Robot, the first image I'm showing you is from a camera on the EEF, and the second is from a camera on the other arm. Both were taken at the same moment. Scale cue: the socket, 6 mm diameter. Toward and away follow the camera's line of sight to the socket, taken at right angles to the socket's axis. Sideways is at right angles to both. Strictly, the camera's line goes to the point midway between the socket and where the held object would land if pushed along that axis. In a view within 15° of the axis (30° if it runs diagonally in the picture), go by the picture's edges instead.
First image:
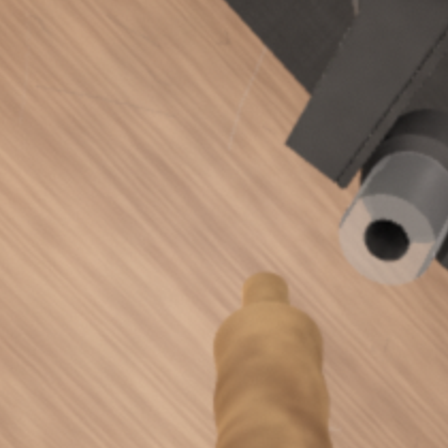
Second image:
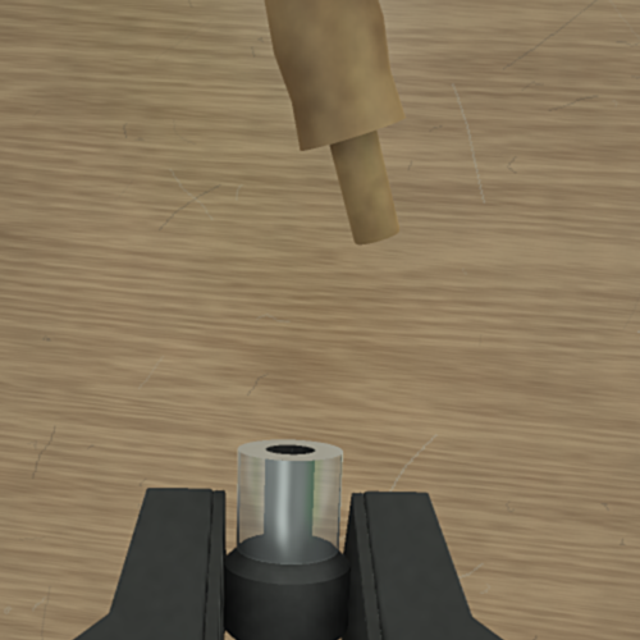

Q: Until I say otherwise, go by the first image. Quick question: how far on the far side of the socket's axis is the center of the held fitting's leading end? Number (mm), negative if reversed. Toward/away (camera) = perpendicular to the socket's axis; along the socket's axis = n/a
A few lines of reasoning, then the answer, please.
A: The first image: tip at [265, 290], socket at [386, 240]
The second image: tip at [377, 237], socket at [290, 449]
Let g be the gap along the axis, d the offset away from the first image's camera, and s the offset to the right in the first image
s ≈ -8.9 mm
In the first image it looks 11.4 mm out along the axis: 0.54 g + 0.84 d + 0.04 s = 11.4
In the second image it looks 24.0 mm out along the axis: 0.98 g + 0.2 d - 0.03 s = 24.0
Solving: g = 24.6 mm, d = -1.8 mm
Answer: -1.8
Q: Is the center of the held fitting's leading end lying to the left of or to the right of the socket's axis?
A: left
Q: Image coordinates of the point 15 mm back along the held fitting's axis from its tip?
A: [269, 370]
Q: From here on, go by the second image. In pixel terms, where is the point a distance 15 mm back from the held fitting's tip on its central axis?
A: [342, 96]
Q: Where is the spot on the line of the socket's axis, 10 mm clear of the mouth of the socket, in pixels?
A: [292, 365]
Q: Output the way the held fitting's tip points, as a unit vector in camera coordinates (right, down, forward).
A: [0.29, 0.87, 0.39]
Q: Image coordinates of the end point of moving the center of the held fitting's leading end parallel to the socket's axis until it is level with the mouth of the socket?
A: [366, 452]
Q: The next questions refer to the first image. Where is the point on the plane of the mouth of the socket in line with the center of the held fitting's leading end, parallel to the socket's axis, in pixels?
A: [333, 190]
